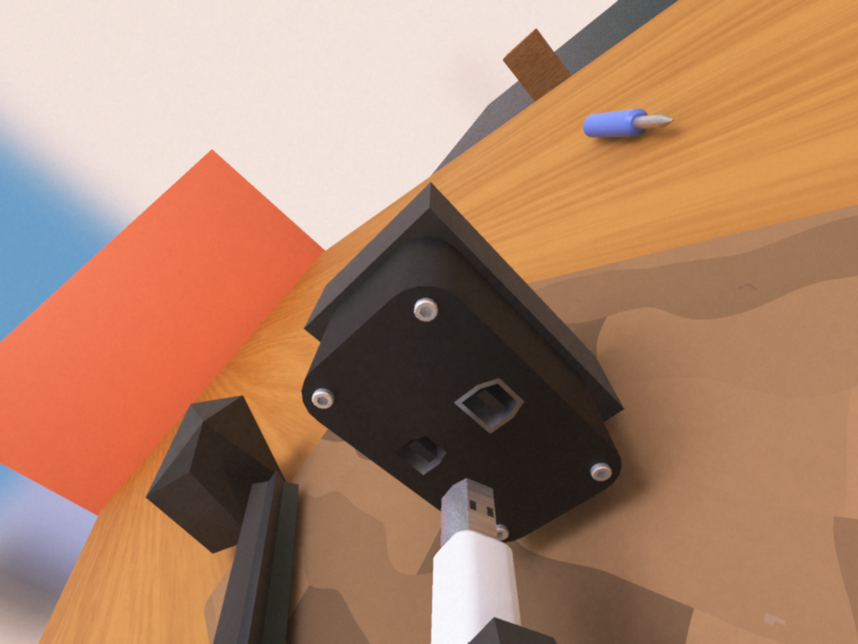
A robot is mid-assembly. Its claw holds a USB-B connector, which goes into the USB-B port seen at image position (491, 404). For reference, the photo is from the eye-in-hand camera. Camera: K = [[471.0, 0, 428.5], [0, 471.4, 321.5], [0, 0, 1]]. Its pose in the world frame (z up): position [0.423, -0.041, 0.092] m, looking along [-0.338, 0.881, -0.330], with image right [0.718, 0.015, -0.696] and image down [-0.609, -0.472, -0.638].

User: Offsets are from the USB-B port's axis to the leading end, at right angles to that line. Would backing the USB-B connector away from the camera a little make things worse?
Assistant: Yes

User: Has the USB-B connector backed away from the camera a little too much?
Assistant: Yes

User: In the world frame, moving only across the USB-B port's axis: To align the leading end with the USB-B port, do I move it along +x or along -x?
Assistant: +x

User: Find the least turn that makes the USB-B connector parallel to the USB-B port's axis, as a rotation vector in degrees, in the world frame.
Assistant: [-1, 0, 3]

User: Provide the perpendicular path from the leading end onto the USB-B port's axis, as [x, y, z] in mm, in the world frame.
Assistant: [12.3, 0.0, 6.3]

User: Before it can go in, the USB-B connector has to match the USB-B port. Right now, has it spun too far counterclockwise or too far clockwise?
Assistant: counterclockwise

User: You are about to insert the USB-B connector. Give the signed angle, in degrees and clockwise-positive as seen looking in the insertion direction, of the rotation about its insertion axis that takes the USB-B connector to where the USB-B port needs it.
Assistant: +17°

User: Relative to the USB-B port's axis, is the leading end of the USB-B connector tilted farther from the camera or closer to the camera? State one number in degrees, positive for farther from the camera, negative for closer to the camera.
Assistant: -3

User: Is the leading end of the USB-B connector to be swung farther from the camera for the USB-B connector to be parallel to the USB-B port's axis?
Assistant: yes

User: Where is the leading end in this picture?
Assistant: (469, 493)

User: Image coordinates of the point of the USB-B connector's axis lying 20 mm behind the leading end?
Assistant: (474, 602)

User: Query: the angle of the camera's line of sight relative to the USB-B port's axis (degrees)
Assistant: 39 degrees

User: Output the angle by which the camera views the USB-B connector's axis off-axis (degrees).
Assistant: 51 degrees

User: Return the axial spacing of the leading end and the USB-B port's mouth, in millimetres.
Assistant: 10.2 mm

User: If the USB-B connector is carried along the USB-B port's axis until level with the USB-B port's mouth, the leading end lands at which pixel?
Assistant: (466, 454)
